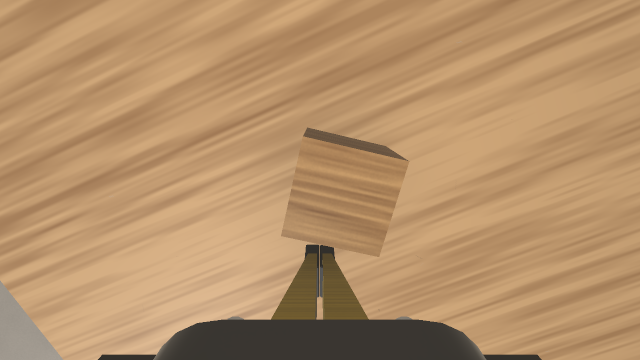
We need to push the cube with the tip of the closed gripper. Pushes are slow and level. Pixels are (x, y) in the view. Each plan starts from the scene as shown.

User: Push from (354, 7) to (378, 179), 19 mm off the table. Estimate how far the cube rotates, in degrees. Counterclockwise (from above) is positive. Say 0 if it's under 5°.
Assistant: -33

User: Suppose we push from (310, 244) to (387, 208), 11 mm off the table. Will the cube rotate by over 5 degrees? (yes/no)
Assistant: yes

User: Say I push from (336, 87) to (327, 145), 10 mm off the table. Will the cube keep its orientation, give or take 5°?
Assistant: No.

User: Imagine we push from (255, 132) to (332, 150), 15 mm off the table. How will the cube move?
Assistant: It slides, and turns clockwise by about 20° (seen from above).

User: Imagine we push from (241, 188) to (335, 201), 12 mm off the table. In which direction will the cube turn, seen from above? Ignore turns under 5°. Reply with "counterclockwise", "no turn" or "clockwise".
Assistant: counterclockwise

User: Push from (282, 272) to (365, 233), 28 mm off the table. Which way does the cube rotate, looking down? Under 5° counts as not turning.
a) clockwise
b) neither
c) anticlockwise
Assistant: c
